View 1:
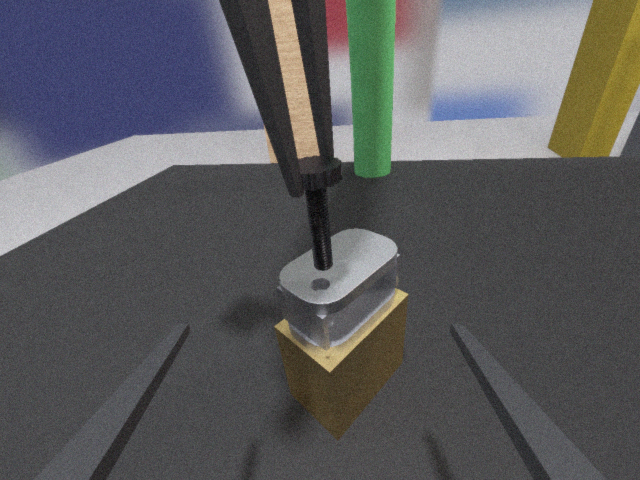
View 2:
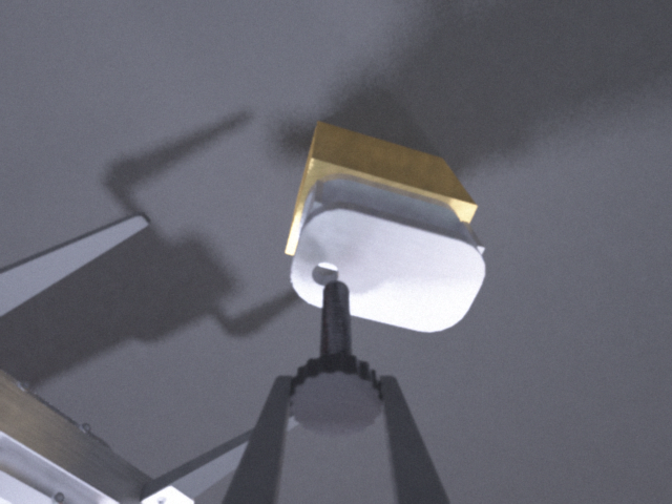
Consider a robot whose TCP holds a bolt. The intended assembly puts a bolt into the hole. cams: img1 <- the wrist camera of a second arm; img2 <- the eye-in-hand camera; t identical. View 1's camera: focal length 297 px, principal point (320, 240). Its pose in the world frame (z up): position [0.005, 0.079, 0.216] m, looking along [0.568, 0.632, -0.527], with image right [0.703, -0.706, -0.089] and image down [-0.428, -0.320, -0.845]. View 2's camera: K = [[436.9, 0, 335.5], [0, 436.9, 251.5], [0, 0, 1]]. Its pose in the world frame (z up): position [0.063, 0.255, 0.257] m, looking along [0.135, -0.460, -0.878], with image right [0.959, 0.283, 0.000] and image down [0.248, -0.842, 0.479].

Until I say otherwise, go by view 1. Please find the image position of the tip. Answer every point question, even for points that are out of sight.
(323, 265)
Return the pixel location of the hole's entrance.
(320, 284)
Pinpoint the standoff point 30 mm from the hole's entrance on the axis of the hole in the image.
(314, 235)
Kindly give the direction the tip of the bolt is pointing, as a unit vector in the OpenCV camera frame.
[0.09, 0.85, 0.53]
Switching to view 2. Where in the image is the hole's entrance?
(325, 274)
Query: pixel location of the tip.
(335, 290)
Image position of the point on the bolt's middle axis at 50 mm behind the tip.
(335, 396)
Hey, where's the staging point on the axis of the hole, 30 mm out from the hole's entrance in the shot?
(323, 323)
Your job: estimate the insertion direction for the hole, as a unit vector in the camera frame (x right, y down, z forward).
[0.00, -0.48, 0.88]
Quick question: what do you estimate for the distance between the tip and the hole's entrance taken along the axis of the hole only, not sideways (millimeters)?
10 mm
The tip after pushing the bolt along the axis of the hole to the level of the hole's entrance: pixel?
(335, 276)
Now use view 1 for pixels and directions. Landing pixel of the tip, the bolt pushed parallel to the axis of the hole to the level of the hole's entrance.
(325, 280)
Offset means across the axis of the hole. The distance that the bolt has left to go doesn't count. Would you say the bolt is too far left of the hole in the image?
No
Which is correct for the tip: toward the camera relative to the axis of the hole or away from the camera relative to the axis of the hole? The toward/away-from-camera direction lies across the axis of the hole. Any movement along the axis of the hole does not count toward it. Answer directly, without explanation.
Away
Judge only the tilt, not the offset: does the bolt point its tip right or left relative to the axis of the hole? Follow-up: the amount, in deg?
0.0°
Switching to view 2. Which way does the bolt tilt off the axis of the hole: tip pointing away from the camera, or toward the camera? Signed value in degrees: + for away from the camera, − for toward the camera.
0.0
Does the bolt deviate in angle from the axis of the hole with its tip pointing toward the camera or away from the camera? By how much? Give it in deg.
0.0°
